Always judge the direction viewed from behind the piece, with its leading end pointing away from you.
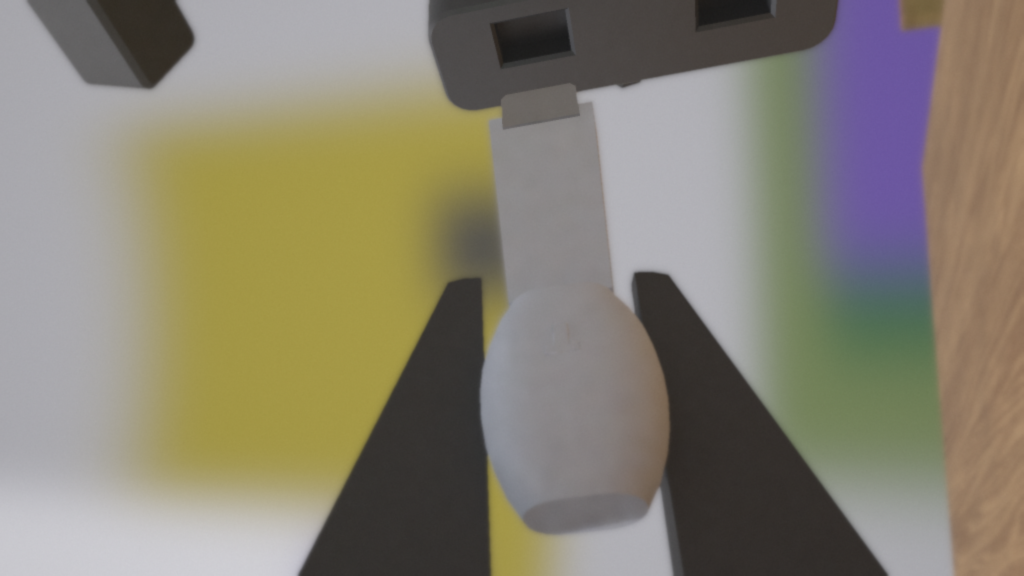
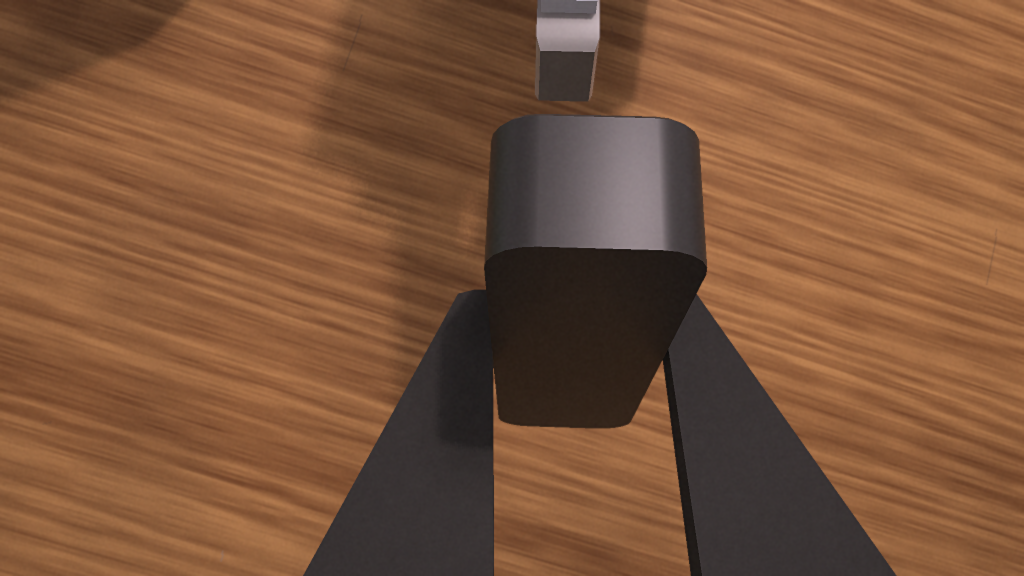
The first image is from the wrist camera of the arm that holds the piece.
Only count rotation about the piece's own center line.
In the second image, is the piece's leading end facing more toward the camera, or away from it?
Toward
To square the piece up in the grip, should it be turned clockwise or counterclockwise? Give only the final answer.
Clockwise
